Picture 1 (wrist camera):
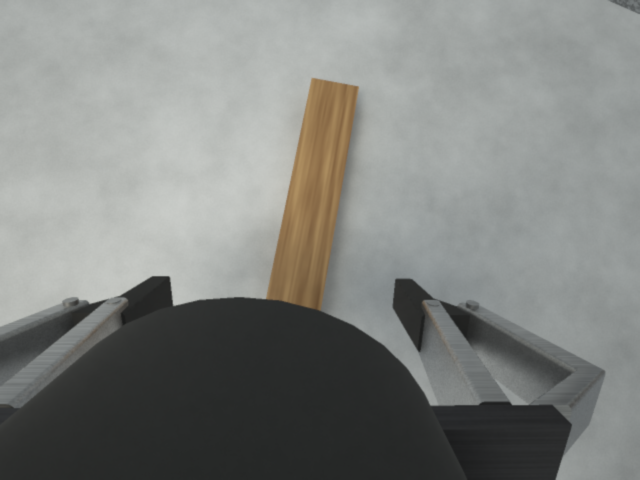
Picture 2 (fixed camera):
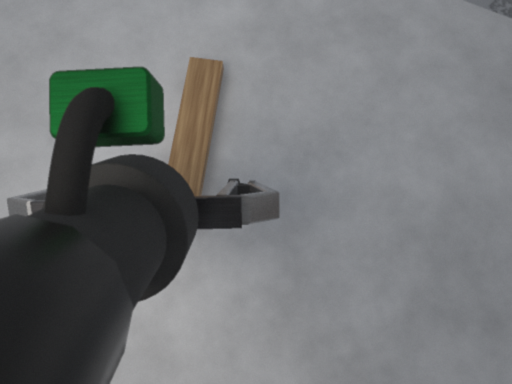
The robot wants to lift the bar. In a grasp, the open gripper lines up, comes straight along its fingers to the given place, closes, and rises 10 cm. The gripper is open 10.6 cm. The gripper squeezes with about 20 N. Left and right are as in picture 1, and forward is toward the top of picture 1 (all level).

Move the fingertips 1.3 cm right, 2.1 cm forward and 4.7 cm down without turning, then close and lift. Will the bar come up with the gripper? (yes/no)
yes

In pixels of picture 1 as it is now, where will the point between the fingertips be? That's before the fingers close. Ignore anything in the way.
[311, 260]

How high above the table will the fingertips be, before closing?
0.9 cm

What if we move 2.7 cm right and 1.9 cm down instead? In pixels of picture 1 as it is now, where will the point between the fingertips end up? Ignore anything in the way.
[336, 292]

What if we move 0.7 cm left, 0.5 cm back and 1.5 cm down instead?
[273, 303]

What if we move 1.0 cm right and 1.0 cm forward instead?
[305, 271]

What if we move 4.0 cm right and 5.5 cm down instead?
[350, 292]

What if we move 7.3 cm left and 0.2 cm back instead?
[128, 296]

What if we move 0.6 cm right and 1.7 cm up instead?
[296, 292]

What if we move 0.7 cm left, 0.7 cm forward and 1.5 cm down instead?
[274, 278]
